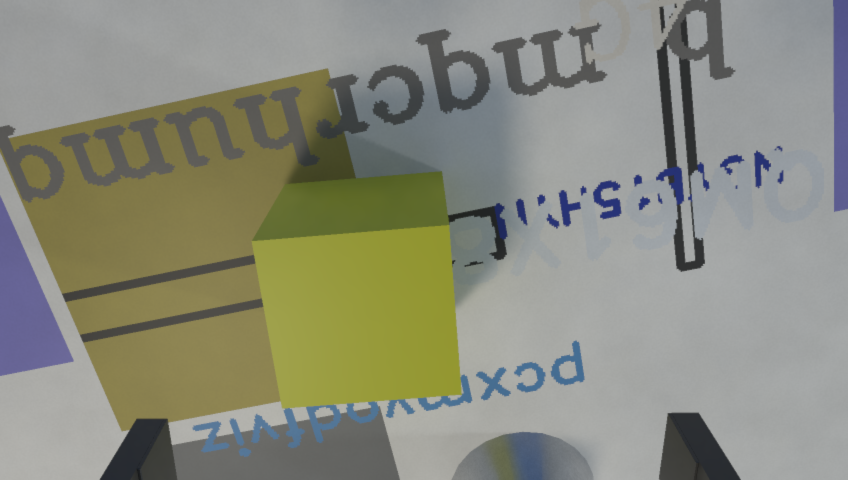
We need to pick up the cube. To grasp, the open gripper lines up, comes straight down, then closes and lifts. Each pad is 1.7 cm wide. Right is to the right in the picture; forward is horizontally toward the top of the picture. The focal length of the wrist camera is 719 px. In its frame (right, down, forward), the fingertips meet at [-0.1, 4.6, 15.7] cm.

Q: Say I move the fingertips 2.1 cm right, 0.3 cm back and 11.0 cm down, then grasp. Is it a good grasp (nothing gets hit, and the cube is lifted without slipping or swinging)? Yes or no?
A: No

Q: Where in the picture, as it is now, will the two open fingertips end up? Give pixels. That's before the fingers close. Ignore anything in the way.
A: [325, 264] and [621, 261]

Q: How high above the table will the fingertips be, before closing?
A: 1.4 cm

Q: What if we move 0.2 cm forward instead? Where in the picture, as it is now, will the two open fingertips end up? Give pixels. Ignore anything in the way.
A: [172, 445] and [663, 439]

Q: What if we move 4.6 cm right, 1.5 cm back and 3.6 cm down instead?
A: [390, 412] and [781, 407]
